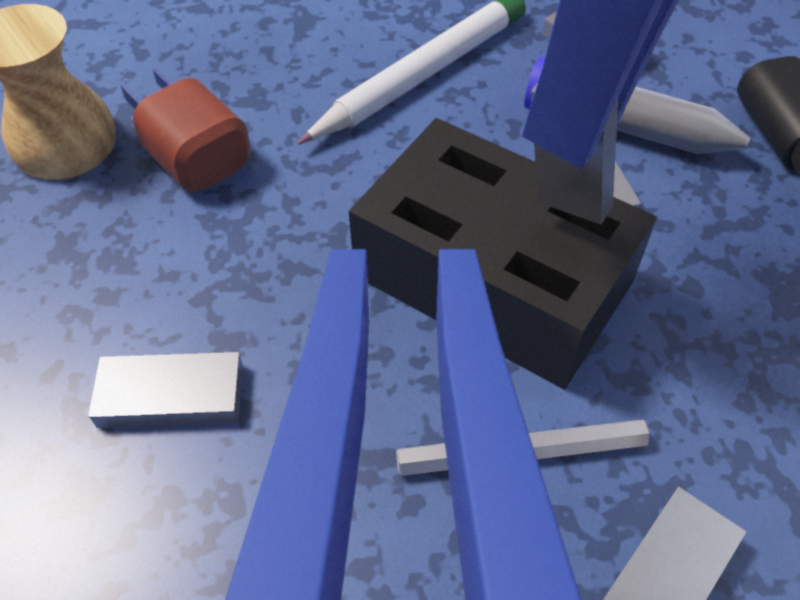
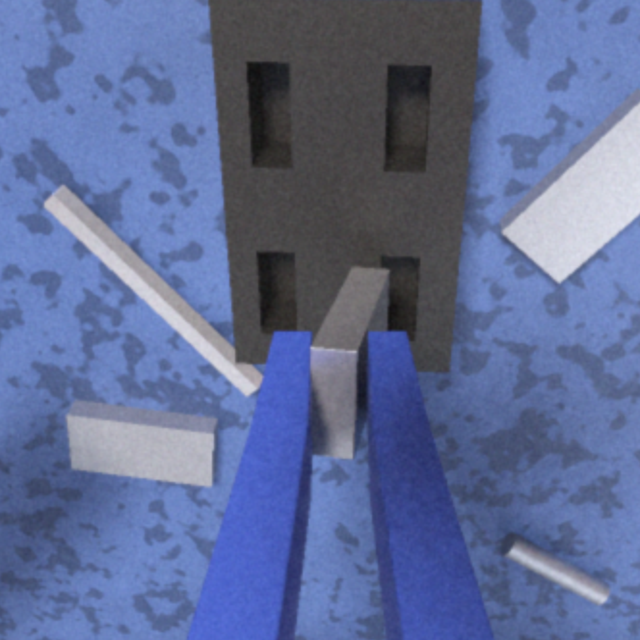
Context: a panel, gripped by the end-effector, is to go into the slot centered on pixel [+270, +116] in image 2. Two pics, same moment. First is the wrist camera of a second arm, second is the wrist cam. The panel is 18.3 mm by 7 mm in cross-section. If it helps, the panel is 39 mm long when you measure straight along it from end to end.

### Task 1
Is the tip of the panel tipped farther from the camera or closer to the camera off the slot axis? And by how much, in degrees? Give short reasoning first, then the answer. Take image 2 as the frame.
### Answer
If it were straight, the panel would be seen about 29° from end-on
It's seen about 22° from end-on
Its tail end leans 29 - 22 = 7° closer to the camera, so its tip points farther from the camera
Answer: farther, 7 deg
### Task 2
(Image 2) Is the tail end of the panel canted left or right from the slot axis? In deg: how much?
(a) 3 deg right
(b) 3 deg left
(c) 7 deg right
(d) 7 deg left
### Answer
d
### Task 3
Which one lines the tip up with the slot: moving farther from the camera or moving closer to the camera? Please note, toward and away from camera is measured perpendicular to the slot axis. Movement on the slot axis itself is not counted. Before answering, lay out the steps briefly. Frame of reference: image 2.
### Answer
Image 2: tip at (369, 313), slot at (270, 116)
Image 1: tip at (574, 204), slot at (426, 218)
Let g be the gap along the axis, d the offset away from image 2's camera, and s the offset to the right in image 2
s ≈ 26.4 mm
In image 2 it looks 23.0 mm out along the axis: 0.32 g + 0.92 d - 0.24 s = 23.0
In image 1 it looks 4.7 mm out along the axis: 0.66 g - 0.53 d + 0.53 s = 4.7
Solving: g = 9.0 mm, d = 28.8 mm
Answer: closer
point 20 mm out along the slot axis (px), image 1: (428, 167)
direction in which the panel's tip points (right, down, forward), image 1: [0.17, 0.57, 0.80]
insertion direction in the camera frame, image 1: [0.01, 0.58, 0.81]
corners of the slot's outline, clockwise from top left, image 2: (246, 61), (289, 62), (292, 168), (251, 167)
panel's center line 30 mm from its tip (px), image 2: (342, 380)
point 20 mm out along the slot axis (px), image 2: (251, 154)
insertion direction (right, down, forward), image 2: [0.08, -0.55, 0.83]
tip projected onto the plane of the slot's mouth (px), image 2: (371, 291)
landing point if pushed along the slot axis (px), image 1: (569, 226)
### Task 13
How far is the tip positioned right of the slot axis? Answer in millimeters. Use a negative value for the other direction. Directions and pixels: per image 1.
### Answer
39.0
